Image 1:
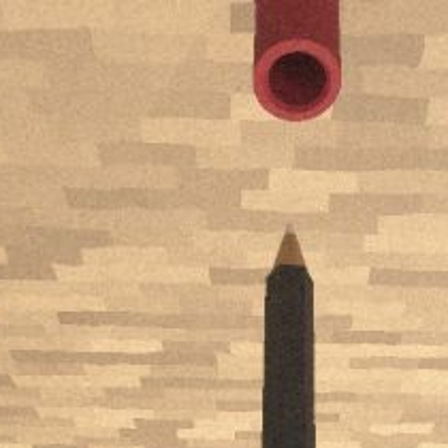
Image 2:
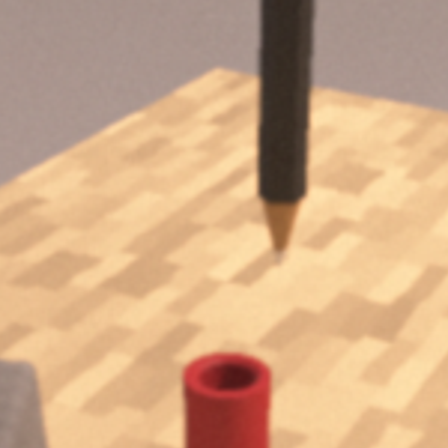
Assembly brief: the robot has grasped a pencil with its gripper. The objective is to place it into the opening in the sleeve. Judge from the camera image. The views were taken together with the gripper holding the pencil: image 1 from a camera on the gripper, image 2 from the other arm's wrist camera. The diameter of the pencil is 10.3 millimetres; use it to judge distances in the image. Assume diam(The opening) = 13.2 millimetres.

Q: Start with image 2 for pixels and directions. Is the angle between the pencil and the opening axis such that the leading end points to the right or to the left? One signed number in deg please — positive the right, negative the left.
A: 0.0
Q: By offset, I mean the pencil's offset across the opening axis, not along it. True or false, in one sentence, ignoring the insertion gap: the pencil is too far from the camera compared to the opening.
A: False, it is not too far from the camera.
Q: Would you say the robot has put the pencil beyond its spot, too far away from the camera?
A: No
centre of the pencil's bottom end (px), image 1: [289, 224]
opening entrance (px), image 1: [297, 82]
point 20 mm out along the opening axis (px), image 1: [296, 144]
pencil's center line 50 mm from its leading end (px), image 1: [288, 415]
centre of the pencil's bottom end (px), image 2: [279, 265]
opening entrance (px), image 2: [227, 373]
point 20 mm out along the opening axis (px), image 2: [228, 294]
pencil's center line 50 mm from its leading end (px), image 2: [286, 28]
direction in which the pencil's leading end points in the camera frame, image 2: [-0.05, 0.87, 0.49]
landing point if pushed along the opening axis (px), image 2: [275, 389]
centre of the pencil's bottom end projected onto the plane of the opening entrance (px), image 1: [290, 130]
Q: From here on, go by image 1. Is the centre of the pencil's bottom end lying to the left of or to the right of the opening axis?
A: left
